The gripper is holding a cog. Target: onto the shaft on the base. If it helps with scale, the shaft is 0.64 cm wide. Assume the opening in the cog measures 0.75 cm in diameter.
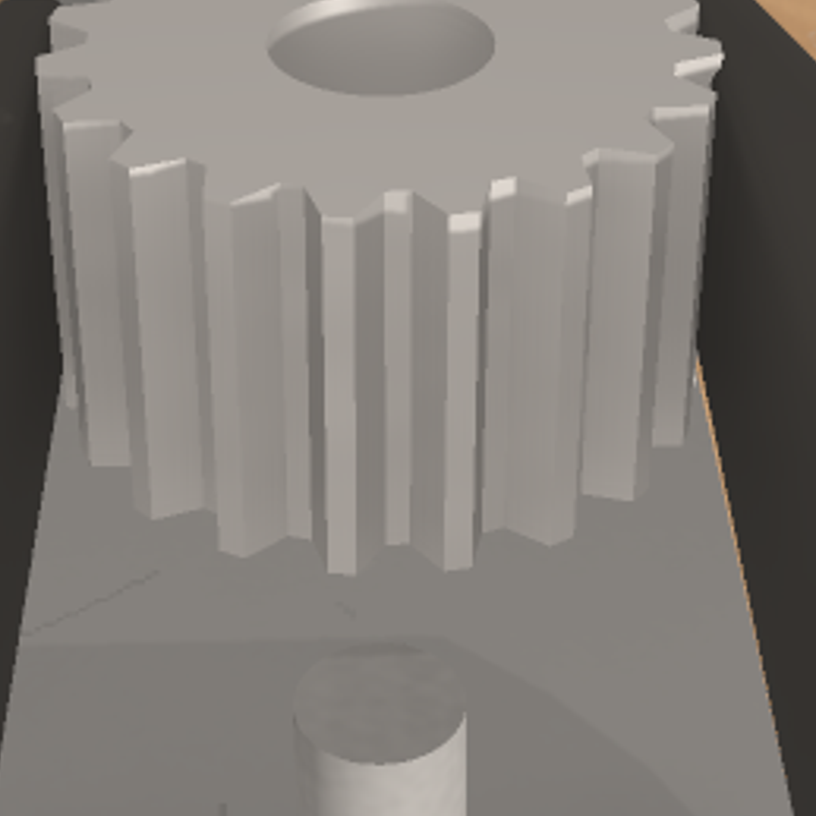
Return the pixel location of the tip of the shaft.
(379, 702)

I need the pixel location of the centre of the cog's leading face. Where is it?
(381, 373)

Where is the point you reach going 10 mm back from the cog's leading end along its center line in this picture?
(381, 127)

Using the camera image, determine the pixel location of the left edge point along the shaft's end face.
(293, 703)

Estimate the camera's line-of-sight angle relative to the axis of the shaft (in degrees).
46.5 deg

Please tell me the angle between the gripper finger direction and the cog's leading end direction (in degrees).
91.0 deg

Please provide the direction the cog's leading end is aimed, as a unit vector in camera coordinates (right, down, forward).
[-0.01, 0.85, 0.52]

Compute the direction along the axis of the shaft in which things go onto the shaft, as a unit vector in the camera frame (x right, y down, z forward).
[0.00, 0.85, 0.53]

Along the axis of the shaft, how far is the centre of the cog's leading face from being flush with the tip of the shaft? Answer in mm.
12.2 mm

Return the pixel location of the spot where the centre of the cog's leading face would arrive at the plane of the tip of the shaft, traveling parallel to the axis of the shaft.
(385, 631)

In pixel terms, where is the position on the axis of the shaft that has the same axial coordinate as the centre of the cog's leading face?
(375, 439)

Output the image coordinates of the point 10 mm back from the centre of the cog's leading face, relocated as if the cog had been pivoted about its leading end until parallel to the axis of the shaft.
(377, 129)

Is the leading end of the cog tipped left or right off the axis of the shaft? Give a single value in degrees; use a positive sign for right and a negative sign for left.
-0.6

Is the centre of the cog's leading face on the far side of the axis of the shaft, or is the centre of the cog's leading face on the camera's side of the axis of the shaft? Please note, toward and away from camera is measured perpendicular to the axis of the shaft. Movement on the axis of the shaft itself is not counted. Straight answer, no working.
Far side

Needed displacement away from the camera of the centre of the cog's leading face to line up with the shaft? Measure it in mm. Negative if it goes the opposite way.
-3.9

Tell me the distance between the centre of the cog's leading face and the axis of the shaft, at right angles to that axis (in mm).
3.9 mm
